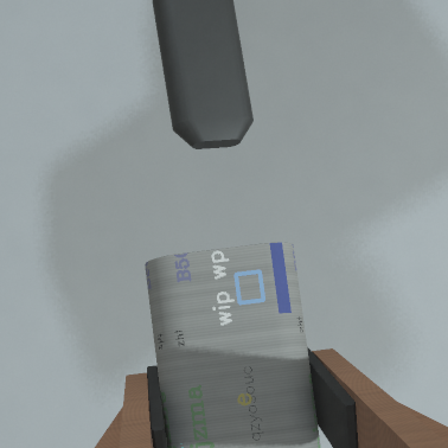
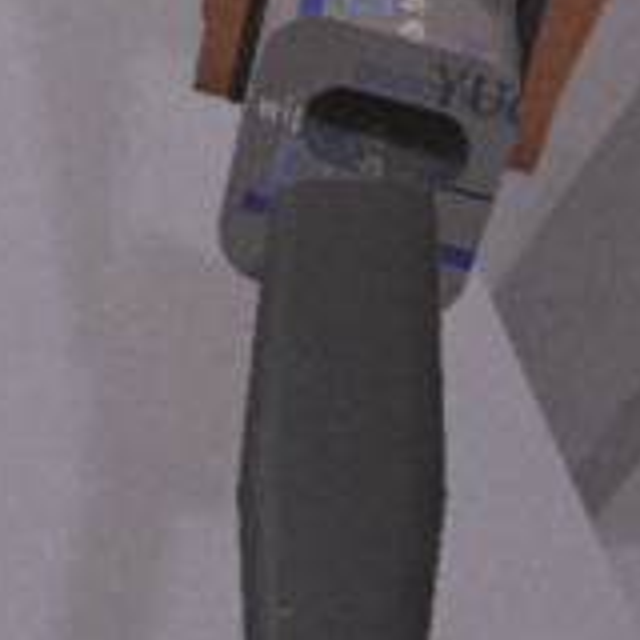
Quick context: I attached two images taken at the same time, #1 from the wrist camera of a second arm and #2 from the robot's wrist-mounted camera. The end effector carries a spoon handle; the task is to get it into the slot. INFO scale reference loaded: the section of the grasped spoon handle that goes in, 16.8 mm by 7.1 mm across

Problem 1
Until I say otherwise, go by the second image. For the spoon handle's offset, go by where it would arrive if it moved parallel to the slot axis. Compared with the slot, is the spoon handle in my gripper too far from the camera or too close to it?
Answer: It's too close to the camera.

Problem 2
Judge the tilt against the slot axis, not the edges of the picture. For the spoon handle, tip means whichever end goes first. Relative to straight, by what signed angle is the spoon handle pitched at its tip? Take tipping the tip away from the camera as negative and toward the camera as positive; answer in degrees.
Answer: +2°

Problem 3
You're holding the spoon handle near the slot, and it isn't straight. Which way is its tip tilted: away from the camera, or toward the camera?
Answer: toward

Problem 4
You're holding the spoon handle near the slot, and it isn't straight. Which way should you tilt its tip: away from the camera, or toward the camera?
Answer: away

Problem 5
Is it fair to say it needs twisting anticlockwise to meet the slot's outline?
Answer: No

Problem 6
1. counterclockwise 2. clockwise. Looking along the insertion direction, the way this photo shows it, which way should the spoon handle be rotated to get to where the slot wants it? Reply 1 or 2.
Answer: 2

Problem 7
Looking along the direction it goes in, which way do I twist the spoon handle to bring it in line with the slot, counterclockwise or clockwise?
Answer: Twist it 14° clockwise.

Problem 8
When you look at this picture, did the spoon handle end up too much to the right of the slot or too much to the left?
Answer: left

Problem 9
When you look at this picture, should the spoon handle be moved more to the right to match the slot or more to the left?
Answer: right

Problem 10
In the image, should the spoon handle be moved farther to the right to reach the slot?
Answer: Yes

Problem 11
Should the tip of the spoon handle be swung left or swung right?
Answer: It should be swung right.
